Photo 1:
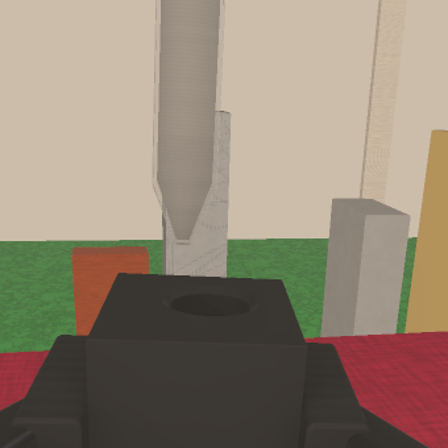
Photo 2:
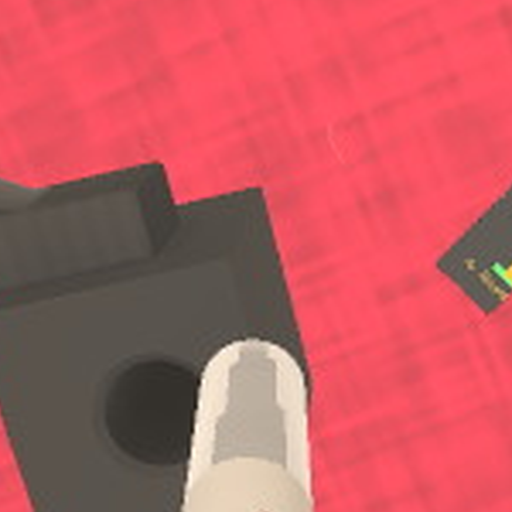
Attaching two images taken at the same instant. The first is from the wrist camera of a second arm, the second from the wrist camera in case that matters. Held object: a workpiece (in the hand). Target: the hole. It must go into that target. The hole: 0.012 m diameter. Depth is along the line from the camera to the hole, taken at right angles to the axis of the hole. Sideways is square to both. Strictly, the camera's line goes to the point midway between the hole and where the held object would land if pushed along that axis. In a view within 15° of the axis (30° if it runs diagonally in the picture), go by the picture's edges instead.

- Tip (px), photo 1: [182, 243]
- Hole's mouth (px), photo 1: [210, 299]
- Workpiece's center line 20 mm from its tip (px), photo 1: [186, 114]
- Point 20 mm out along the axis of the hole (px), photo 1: [216, 160]
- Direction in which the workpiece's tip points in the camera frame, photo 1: [-0.07, 0.96, 0.27]
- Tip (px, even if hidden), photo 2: [253, 364]
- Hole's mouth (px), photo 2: [158, 416]
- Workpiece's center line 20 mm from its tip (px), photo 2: [251, 424]
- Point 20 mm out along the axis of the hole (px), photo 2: [129, 482]
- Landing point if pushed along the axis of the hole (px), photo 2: [257, 350]
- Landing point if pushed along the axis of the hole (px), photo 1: [181, 274]
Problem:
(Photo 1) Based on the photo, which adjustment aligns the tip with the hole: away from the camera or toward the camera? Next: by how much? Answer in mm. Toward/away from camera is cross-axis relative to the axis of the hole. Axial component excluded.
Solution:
Toward, 12.4 mm
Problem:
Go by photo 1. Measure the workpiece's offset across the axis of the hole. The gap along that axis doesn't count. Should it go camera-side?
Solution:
Yes.
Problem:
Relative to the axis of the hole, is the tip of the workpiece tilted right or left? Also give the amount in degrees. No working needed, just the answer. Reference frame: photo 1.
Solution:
0°
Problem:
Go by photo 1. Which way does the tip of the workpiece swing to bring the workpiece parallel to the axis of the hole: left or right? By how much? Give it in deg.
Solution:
0°
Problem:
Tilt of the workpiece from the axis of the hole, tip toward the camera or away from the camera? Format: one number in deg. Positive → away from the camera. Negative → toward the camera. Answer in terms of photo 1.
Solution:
-4
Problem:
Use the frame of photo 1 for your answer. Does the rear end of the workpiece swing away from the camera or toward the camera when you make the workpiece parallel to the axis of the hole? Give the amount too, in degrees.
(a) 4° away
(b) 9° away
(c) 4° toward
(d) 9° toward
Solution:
c
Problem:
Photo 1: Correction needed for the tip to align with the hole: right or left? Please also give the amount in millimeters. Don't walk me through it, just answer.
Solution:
Right, 4.6 mm
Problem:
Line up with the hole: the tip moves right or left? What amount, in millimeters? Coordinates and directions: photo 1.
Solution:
Right, 4.6 mm
